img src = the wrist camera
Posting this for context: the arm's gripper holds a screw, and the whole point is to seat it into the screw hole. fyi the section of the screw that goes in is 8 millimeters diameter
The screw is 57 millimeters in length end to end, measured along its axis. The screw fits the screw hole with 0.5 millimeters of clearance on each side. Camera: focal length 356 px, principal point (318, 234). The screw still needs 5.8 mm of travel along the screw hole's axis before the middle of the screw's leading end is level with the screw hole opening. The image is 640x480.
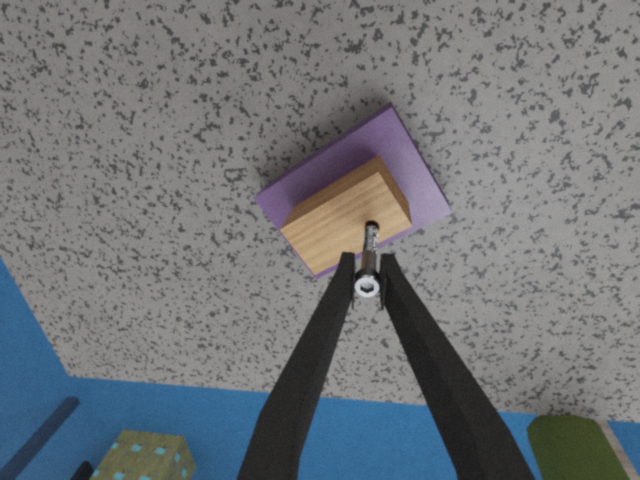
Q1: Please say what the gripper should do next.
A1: It's lined up and straight, so push it straight in.
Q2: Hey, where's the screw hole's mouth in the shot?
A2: (371, 227)
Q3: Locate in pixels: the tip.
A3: (371, 231)
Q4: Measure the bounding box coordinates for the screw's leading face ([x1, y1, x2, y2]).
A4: [364, 225, 377, 236]
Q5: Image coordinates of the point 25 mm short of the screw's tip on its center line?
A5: (369, 252)
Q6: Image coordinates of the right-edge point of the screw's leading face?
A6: (377, 231)
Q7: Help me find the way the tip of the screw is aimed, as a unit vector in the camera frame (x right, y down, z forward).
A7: [0.16, -0.46, 0.87]
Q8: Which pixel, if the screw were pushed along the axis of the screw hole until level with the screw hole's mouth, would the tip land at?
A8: (371, 226)
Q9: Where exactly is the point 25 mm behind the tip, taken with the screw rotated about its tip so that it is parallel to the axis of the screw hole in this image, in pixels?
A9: (369, 252)
